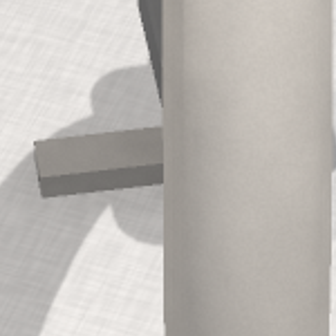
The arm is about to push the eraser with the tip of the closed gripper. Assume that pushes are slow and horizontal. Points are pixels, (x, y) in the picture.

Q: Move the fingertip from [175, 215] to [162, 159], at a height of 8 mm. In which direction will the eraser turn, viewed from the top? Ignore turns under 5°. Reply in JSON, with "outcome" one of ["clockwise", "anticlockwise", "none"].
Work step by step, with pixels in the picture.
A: In the picture, it goes mostly up.
The center of mass is at [103, 161].
The push's line passes right of the center of mass.
Pushing up, right of the center of mass, turns it counterclockwise.
Answer: {"outcome": "anticlockwise"}
